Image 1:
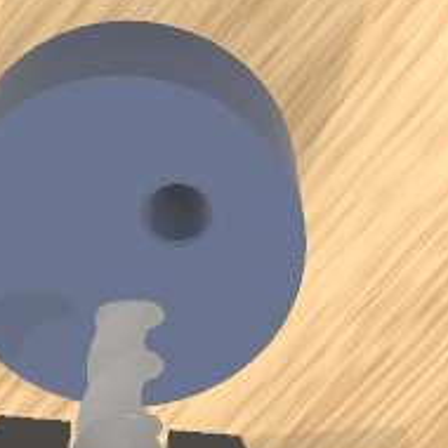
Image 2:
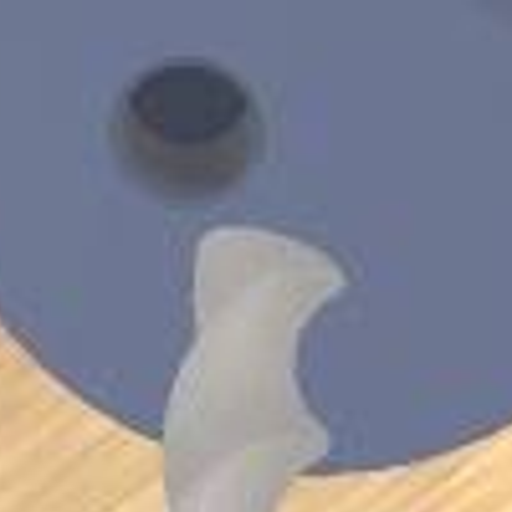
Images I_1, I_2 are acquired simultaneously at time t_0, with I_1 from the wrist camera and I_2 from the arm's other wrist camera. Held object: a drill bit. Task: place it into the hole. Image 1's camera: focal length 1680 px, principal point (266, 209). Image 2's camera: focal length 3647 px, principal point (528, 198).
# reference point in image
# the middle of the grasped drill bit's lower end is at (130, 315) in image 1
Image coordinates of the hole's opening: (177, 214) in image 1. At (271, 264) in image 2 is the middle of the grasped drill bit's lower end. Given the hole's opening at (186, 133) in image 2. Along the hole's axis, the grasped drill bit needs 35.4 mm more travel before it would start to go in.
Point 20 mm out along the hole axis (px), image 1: (175, 271)
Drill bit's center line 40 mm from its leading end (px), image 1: (121, 411)
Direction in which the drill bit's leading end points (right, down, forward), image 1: [-0.06, -0.19, 0.98]
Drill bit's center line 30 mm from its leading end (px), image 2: (240, 483)
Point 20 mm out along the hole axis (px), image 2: (184, 181)
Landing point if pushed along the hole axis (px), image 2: (264, 168)
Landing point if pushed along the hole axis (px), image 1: (138, 208)

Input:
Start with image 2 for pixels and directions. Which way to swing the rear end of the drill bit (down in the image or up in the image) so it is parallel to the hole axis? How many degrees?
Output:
Up, 11°

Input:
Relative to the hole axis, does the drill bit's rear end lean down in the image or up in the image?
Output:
Down

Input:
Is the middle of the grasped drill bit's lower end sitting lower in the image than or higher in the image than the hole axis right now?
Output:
Lower

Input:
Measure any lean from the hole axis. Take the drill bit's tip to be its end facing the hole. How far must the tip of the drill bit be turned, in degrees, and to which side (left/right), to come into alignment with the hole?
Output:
4 degrees, left
